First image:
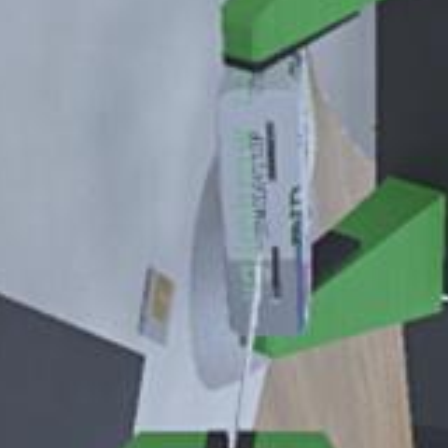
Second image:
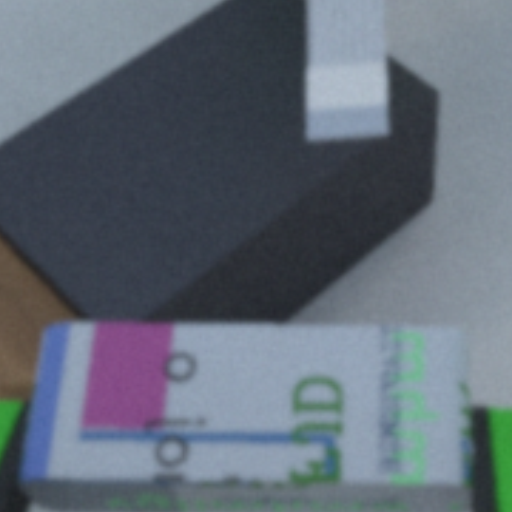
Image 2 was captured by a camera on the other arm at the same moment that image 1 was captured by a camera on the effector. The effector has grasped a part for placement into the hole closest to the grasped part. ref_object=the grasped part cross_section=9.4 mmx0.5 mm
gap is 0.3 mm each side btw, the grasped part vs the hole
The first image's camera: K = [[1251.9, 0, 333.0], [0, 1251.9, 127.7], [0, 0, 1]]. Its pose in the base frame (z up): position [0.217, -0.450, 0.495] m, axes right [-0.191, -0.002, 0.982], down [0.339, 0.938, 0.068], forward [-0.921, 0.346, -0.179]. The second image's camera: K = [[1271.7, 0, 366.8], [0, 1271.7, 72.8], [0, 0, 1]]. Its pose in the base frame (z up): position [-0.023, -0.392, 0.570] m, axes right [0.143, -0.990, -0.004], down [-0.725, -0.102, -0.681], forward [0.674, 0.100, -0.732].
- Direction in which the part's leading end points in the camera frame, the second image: [0.02, 0.83, -0.55]
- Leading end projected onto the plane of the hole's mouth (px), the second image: (341, 341)
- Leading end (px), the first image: (260, 262)
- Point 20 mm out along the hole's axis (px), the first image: (259, 222)
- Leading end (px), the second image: (347, 137)
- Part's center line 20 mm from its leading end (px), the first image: (247, 359)
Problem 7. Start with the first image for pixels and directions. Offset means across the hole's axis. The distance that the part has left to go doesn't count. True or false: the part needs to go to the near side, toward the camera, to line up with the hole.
True
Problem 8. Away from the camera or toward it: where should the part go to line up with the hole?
Toward it
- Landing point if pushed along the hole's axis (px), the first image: (272, 171)
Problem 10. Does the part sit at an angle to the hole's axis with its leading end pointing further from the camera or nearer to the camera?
Nearer
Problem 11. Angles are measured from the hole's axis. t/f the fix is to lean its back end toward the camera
true
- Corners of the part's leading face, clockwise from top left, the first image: (260, 233), (264, 233), (260, 290), (256, 290)
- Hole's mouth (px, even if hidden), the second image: (372, 342)
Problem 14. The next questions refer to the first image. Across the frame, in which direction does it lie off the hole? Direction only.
right
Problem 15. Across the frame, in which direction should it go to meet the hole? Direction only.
left
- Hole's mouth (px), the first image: (270, 152)
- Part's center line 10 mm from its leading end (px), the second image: (346, 65)
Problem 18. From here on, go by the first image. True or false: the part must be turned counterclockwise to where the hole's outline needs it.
True
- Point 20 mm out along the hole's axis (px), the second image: (375, 176)
